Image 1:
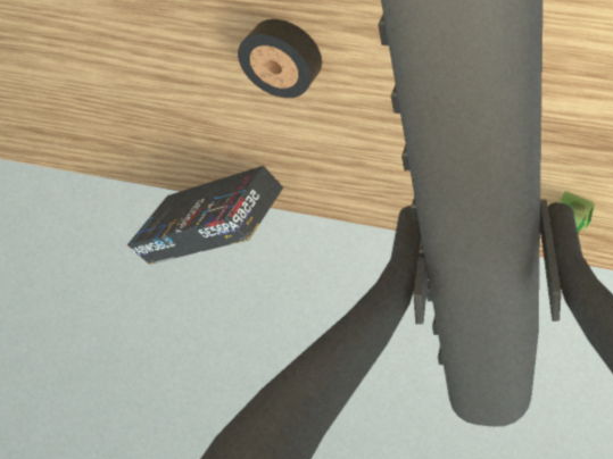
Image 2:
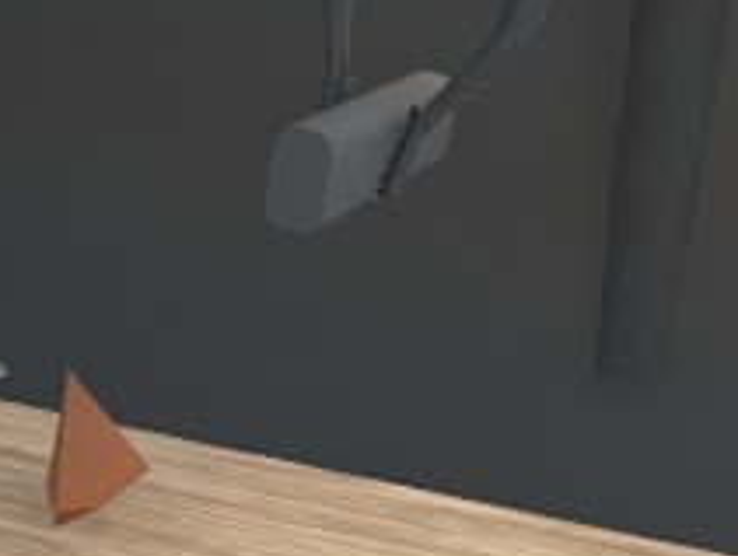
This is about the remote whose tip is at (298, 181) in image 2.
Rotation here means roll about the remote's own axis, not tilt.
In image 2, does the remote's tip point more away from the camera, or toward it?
Toward
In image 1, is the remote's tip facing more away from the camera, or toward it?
Away
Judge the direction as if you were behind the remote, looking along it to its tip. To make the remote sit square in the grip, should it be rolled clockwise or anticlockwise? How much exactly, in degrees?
9 deg anticlockwise
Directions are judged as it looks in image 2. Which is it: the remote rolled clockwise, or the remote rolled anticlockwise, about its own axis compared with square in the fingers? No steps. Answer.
Anticlockwise
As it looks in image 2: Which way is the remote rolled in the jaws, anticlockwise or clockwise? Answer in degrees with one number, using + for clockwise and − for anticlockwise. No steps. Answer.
-9
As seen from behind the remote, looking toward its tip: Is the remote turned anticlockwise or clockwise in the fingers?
Clockwise
